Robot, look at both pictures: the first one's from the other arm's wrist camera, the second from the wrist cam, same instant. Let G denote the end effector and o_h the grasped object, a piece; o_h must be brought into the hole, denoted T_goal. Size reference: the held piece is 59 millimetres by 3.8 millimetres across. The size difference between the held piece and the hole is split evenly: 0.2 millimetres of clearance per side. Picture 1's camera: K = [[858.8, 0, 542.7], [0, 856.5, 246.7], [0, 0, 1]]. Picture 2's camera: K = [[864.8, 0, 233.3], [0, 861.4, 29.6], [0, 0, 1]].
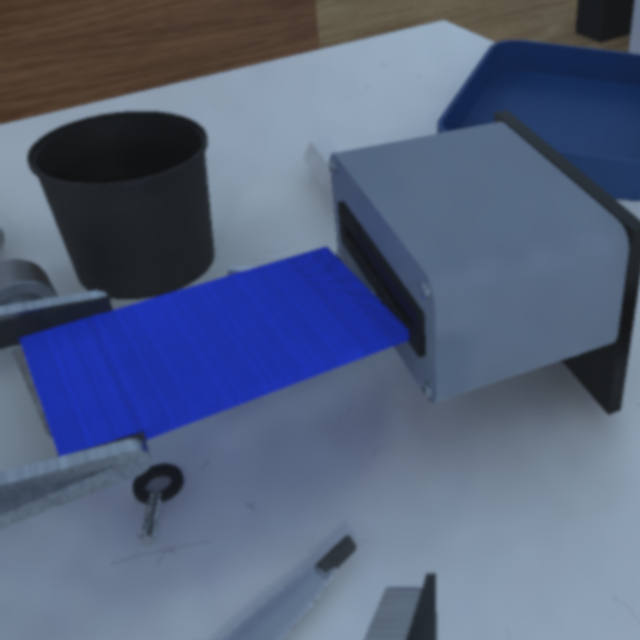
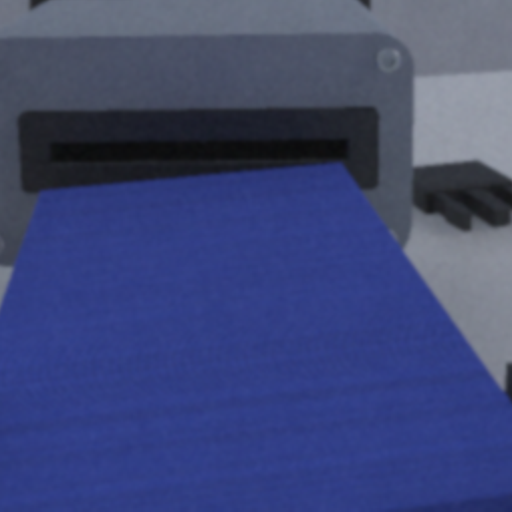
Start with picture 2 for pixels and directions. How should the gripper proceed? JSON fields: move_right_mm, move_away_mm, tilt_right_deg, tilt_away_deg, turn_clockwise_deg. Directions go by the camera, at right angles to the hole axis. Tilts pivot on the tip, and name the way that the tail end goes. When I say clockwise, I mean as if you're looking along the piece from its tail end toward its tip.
{"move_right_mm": -0.1, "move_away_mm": -5.9, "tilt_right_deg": -6, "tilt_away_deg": 1, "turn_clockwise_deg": 3}
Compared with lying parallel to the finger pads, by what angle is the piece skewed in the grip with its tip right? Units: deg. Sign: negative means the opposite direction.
-6
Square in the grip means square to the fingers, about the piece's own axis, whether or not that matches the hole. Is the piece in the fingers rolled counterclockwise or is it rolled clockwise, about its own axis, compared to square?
Counterclockwise
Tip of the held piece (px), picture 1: (365,289)
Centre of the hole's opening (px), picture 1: (375,274)
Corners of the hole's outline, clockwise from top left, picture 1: (344,224), (410,320), (411,331), (345,234)
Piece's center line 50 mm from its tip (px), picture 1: (210,342)
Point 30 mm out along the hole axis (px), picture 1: (281,297)
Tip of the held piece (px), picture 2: (193,185)
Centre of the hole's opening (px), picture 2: (198,151)
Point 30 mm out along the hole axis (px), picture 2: (189,206)
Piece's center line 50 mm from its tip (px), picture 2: (212,305)
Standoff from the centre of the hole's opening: 0.0033 m
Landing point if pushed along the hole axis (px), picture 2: (194,180)
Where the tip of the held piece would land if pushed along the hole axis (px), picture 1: (375,287)
